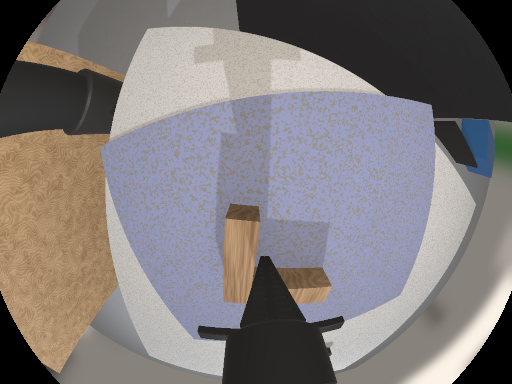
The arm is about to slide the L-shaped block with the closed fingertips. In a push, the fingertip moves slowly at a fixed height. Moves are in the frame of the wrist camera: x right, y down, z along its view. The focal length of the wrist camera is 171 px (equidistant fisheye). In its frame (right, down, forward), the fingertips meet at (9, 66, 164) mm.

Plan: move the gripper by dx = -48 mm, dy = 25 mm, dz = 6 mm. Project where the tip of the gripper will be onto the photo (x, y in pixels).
(219, 275)

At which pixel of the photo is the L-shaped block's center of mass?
(264, 273)

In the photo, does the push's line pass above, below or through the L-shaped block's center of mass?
Above it

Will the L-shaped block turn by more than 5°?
Yes
